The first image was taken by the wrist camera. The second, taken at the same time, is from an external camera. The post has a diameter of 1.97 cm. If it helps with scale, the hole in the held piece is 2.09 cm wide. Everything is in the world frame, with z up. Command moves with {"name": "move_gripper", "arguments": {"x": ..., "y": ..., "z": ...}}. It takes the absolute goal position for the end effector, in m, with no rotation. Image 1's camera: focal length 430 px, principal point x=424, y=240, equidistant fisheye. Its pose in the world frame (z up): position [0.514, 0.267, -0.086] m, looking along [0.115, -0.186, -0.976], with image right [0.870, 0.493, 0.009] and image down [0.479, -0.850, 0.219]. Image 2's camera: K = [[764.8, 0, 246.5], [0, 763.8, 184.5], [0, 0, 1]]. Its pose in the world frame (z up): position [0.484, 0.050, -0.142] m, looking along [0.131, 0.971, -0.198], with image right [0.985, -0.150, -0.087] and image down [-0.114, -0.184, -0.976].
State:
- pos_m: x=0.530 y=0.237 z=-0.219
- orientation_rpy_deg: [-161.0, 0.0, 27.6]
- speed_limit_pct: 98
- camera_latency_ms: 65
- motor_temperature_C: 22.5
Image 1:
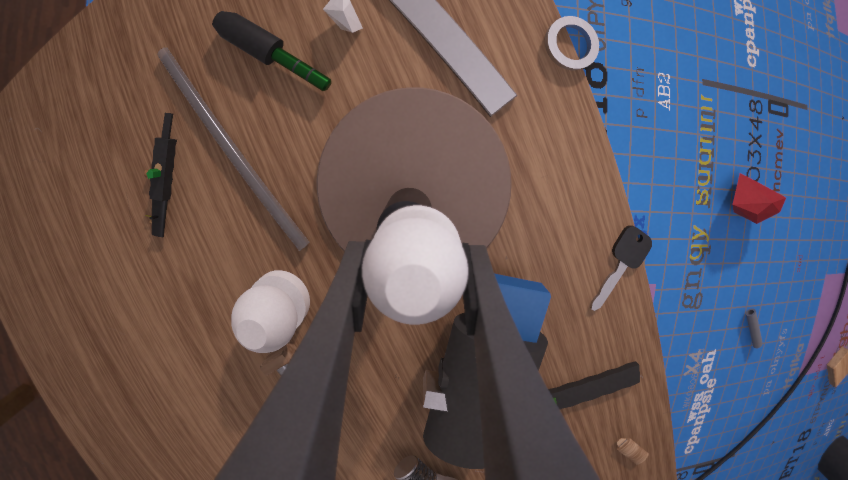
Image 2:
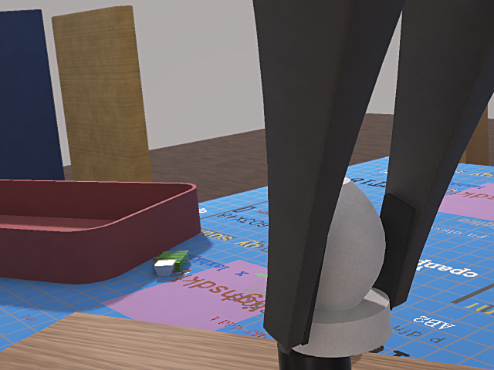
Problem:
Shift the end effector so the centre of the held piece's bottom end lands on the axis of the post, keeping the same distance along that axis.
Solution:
{"name": "move_gripper", "arguments": {"x": 0.524, "y": 0.240, "z": -0.219}}
